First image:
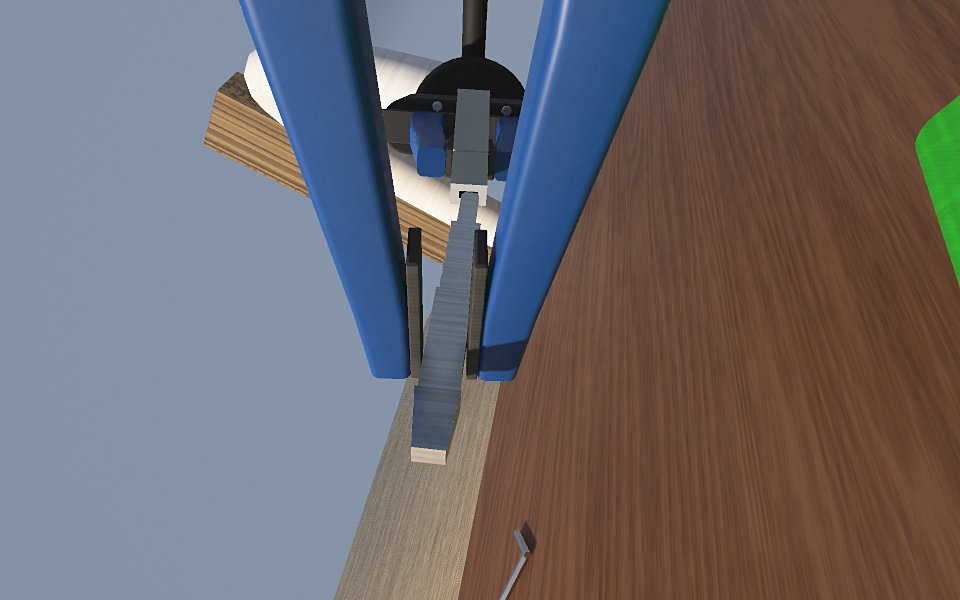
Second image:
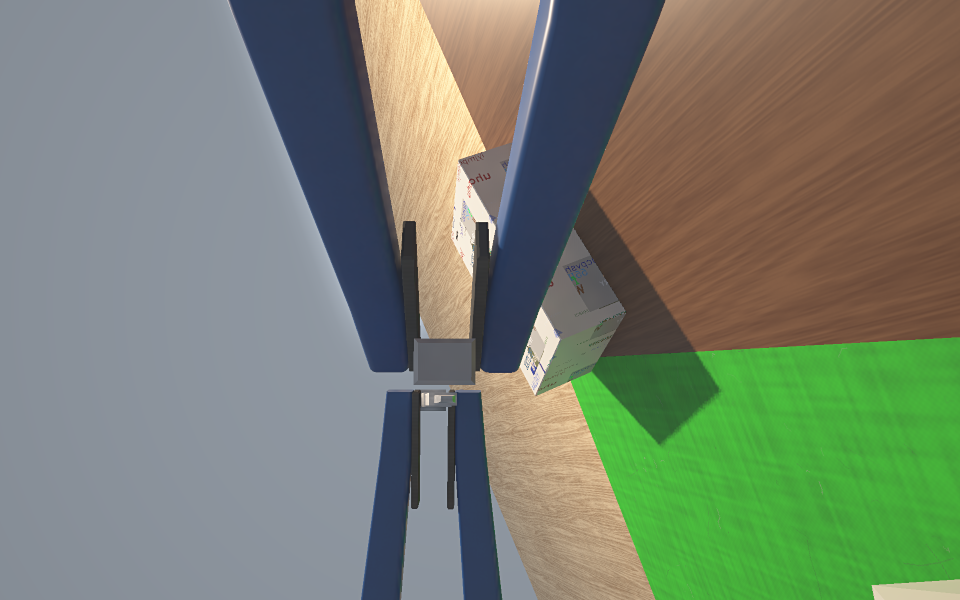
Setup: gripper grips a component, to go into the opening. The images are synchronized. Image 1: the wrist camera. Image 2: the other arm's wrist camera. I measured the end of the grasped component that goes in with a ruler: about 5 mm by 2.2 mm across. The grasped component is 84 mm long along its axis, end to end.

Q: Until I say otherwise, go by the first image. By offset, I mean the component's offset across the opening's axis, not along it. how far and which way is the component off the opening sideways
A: 0.7 mm right

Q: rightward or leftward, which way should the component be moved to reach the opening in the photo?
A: leftward
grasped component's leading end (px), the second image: (446, 398)
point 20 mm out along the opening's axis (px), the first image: (465, 242)
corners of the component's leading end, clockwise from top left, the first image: (465, 191), (476, 193), (476, 197), (465, 195)
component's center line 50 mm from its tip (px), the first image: (449, 326)

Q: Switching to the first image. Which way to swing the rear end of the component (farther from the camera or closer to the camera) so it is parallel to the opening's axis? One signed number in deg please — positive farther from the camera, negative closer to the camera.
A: 4

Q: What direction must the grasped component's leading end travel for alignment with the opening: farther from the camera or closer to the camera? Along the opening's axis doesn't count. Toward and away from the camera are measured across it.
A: farther
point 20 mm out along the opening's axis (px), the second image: (444, 357)
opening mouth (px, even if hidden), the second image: (444, 358)
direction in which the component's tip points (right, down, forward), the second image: [0.12, -0.15, -0.98]
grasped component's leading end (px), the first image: (470, 194)
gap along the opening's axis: 11.7 mm
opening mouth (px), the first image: (468, 194)
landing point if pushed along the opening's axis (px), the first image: (472, 167)

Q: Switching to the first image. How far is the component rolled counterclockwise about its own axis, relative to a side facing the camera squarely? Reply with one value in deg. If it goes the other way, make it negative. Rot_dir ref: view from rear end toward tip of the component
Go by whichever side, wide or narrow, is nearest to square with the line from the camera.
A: 4
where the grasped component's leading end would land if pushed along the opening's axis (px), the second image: (446, 402)
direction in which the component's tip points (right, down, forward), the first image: [0.09, -0.72, 0.69]
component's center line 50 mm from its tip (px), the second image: (435, 399)

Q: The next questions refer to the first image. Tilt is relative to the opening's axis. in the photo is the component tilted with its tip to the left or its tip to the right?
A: right

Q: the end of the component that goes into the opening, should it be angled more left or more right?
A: left
